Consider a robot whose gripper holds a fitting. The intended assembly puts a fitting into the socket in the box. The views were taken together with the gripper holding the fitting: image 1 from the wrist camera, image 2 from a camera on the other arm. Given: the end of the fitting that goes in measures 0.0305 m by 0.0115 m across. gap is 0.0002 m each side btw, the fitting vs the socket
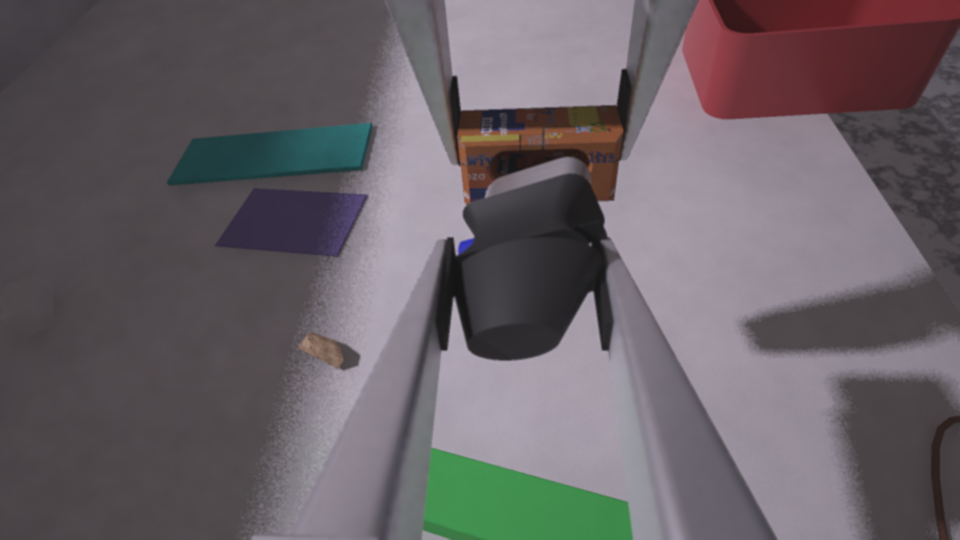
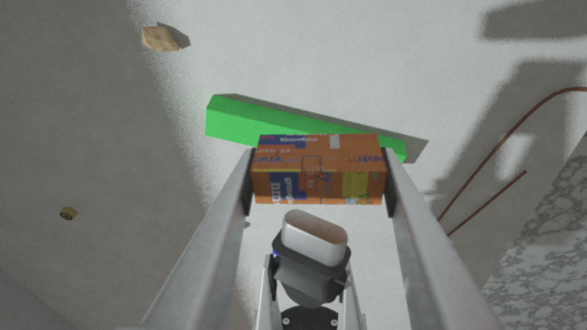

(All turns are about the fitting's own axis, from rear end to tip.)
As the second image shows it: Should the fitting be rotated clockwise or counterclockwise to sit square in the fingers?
Counterclockwise
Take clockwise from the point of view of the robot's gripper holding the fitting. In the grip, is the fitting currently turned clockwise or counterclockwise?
Counterclockwise
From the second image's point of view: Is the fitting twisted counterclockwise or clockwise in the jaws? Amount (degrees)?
23 degrees clockwise
